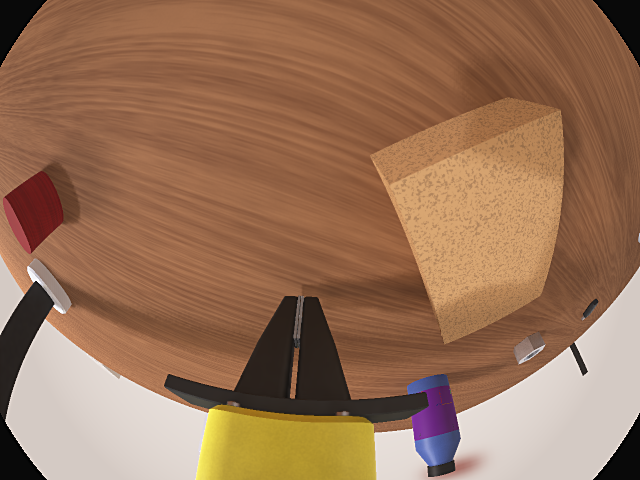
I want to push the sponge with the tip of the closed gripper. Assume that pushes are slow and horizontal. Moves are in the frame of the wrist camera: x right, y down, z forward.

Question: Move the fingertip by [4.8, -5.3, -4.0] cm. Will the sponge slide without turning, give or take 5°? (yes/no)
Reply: no
